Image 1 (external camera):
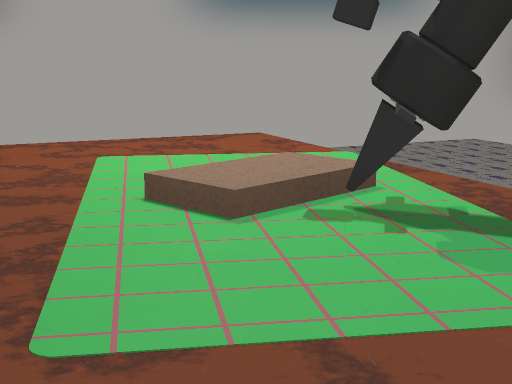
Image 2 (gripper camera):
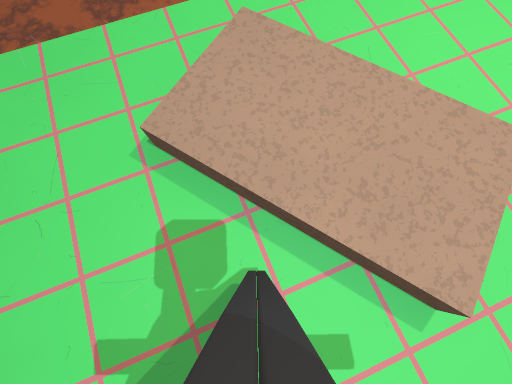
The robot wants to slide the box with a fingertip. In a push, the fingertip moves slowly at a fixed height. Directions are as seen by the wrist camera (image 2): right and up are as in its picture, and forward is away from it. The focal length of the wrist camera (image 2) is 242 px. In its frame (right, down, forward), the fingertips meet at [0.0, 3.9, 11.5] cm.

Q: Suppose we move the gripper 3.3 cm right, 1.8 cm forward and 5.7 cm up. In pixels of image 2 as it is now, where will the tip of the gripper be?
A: [316, 160]

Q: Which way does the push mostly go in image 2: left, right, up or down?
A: up

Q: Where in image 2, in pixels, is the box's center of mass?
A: [327, 139]

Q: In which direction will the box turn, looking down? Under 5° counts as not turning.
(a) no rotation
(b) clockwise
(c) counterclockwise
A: a

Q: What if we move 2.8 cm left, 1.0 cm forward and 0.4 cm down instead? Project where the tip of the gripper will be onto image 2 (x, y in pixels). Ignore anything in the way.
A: [201, 276]

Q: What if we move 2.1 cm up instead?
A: [256, 230]
